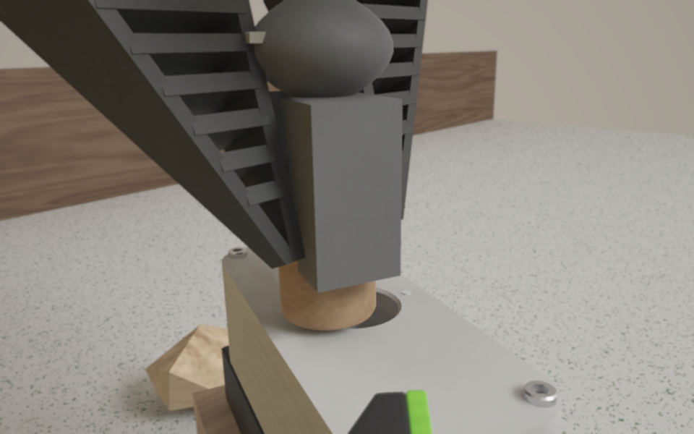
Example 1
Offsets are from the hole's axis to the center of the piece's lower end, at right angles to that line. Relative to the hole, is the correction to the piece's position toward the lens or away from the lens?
Away from the lens
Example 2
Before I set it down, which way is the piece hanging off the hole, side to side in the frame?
Left
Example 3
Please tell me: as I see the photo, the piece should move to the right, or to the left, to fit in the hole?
To the right
